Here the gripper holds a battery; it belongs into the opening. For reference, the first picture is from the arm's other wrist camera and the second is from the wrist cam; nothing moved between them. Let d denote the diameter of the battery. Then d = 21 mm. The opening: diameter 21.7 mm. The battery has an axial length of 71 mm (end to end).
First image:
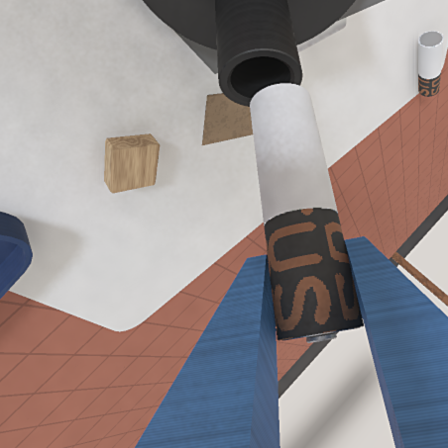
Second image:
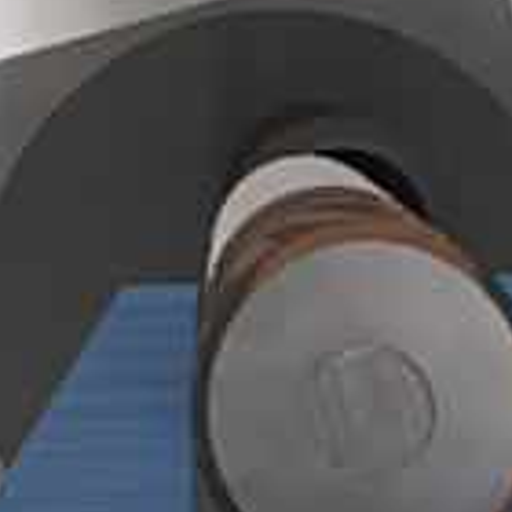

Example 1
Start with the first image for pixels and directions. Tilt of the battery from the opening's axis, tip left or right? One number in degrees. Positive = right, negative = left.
-1
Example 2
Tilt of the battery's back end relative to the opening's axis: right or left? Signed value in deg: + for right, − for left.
1
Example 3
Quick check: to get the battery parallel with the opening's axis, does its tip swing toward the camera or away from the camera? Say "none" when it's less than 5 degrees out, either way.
none
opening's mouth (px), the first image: [261, 81]
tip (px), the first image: [280, 103]
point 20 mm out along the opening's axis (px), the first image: [267, 127]
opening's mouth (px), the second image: [344, 238]
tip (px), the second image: [304, 249]
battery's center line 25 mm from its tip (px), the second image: [319, 284]
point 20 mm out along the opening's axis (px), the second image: [362, 264]
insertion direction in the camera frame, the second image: [-0.03, 0.11, 0.99]
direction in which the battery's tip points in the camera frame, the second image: [-0.02, 0.13, 0.99]
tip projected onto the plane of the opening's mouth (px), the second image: [298, 235]
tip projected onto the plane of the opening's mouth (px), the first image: [276, 79]
